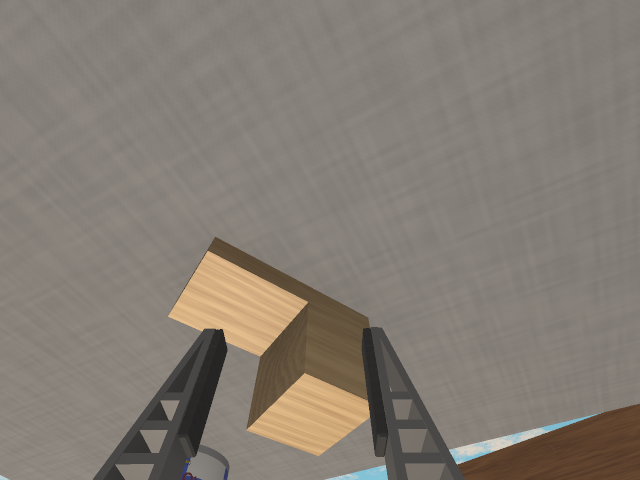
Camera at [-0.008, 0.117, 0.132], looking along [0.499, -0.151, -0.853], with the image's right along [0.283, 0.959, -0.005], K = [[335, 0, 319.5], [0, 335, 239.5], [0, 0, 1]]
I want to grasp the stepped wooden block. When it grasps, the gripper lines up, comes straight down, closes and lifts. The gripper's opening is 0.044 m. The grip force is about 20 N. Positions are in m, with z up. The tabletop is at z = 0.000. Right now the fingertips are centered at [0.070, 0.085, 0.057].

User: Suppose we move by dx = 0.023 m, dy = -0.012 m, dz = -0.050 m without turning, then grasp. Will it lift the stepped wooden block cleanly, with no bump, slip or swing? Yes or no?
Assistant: No

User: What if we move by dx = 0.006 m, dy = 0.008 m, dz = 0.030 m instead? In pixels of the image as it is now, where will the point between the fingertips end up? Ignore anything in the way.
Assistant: [322, 442]

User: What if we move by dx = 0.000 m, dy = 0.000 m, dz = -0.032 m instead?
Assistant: [299, 277]

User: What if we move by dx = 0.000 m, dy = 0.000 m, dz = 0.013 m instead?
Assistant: [290, 372]

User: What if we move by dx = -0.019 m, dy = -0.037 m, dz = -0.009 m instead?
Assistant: [172, 300]

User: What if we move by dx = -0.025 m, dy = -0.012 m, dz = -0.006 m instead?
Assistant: [232, 277]

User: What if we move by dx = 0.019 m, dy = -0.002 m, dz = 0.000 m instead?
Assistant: [305, 375]

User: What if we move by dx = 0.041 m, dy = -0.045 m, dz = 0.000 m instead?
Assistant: [221, 428]

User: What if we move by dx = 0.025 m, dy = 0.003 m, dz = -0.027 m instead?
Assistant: [323, 329]
